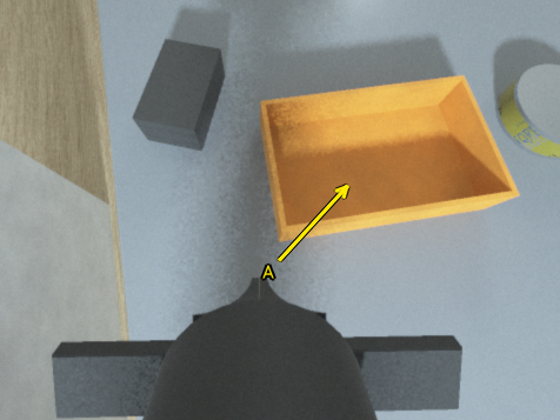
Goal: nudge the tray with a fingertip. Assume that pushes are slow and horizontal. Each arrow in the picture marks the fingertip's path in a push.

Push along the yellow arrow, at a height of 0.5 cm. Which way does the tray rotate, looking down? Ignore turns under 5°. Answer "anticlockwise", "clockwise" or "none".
clockwise
